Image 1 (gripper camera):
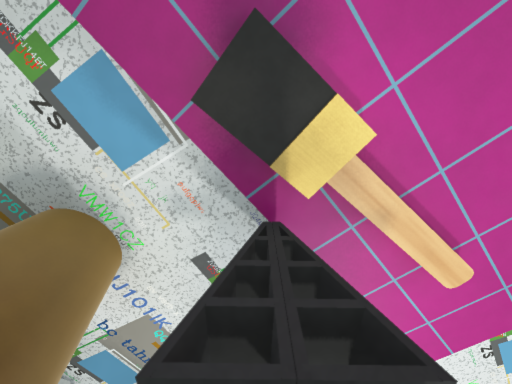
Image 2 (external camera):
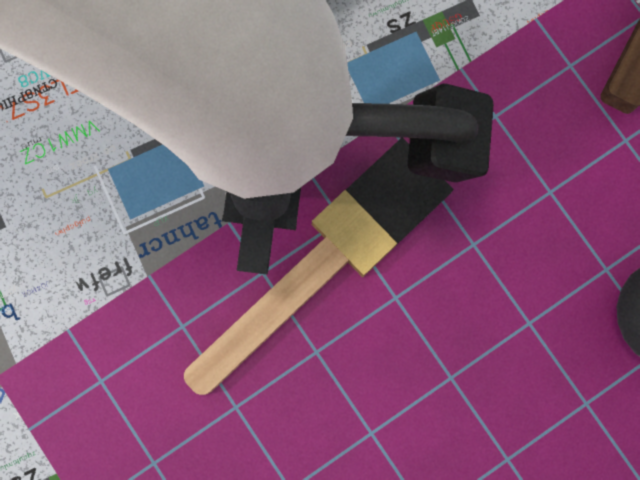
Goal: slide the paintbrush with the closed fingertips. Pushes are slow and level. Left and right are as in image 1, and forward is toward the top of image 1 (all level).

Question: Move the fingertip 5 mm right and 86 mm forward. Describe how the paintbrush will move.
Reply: It slides, and turns clockwise by about 25° (seen from above).

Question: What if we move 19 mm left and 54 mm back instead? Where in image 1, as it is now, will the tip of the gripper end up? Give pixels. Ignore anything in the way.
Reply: (239, 298)

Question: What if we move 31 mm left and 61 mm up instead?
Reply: (188, 332)
